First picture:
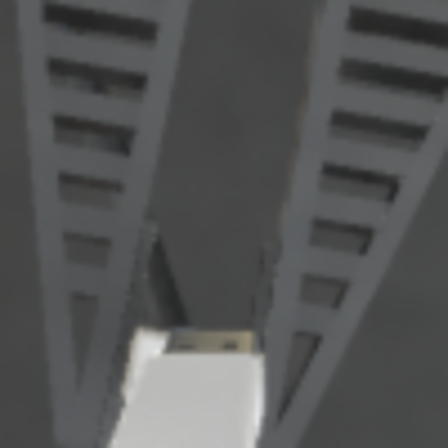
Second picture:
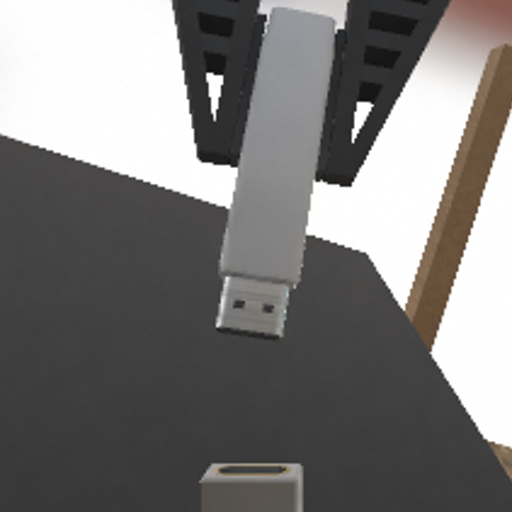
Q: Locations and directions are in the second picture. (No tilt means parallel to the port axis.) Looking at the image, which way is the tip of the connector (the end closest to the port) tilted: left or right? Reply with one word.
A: left

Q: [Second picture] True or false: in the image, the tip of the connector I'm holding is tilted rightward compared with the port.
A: False

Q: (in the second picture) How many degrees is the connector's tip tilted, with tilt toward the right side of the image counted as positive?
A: -9°

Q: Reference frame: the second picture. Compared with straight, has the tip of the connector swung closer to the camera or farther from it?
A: closer

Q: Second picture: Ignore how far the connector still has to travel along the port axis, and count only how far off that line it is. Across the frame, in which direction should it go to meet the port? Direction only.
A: right

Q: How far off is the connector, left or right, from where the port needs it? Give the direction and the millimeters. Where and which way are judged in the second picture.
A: 1 mm left

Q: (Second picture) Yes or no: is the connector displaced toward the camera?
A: Yes
